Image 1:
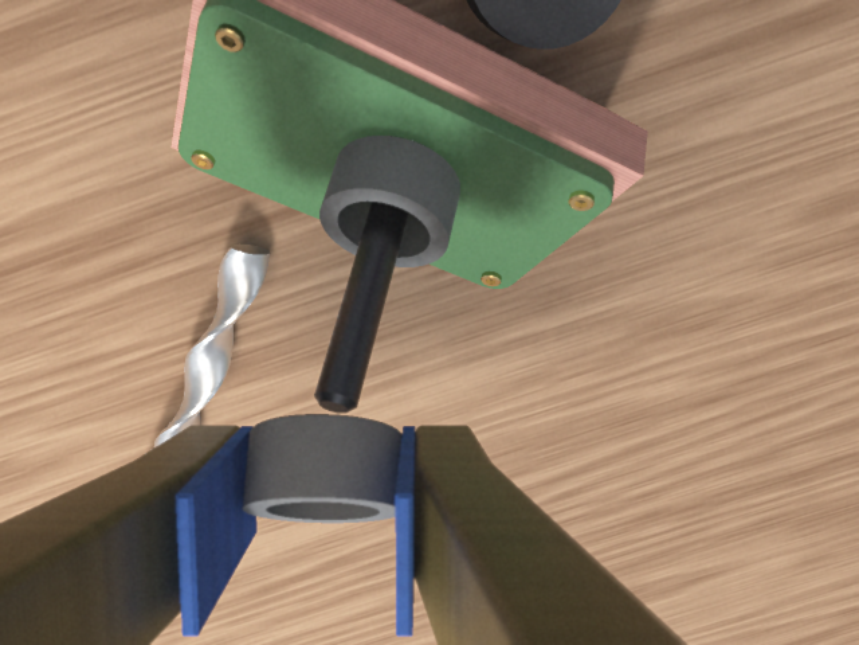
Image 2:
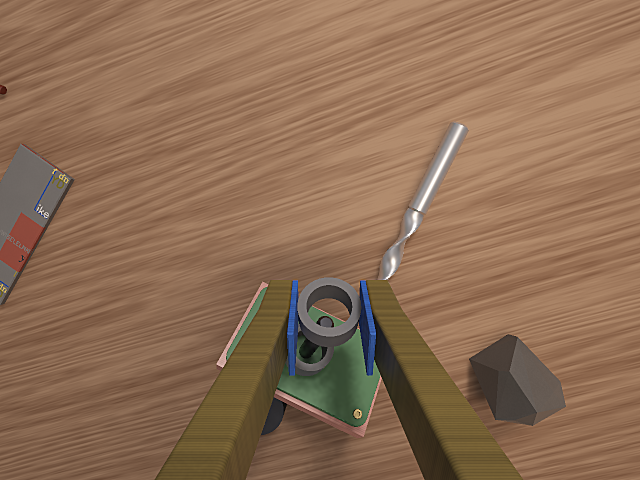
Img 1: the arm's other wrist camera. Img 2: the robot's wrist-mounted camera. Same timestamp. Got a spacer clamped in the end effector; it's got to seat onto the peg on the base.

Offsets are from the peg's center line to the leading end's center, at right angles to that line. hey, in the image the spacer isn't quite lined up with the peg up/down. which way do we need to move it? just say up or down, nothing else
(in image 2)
down
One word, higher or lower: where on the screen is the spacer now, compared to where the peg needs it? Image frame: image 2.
higher
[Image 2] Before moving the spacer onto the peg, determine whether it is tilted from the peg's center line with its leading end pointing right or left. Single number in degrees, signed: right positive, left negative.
12
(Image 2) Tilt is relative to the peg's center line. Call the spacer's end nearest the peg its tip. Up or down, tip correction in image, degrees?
Up 3°
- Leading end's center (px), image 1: [327, 434]
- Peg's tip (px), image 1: [333, 407]
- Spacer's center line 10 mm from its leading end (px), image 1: [324, 496]
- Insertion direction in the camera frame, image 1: [0.21, -0.88, 0.44]
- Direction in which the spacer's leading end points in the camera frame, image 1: [0.00, -0.92, 0.39]
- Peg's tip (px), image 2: [326, 323]
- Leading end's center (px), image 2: [328, 318]
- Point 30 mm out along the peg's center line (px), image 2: [345, 297]
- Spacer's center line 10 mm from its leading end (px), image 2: [329, 308]
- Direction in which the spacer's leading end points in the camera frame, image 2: [0.00, 0.55, 0.84]
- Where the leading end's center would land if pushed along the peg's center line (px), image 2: [326, 321]
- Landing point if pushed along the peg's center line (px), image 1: [334, 409]
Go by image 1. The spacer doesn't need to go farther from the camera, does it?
No, it doesn't.
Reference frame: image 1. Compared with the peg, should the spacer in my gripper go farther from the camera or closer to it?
It should go closer to the camera.
